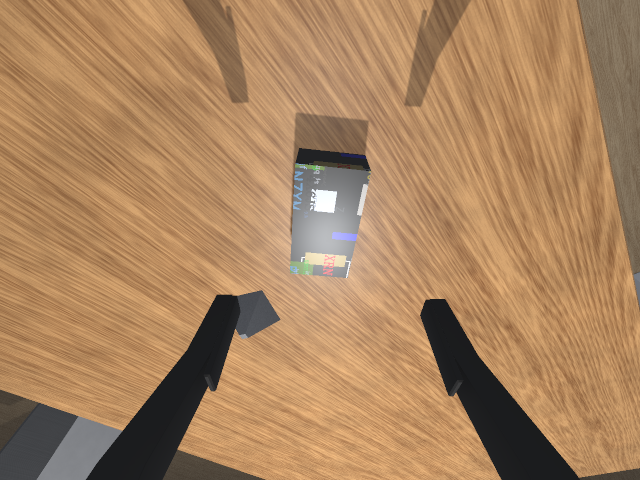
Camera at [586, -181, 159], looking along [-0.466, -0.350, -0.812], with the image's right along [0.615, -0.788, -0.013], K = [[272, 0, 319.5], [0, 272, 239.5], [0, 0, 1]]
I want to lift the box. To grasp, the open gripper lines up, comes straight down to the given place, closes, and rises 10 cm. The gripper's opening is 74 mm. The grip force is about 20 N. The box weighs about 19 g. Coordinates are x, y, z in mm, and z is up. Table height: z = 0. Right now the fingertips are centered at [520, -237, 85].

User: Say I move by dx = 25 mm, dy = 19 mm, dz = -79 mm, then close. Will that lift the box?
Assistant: Yes

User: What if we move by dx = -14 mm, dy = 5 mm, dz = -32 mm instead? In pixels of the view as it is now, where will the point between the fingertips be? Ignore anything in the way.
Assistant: [304, 267]

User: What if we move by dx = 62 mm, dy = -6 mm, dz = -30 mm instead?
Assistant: [440, 169]
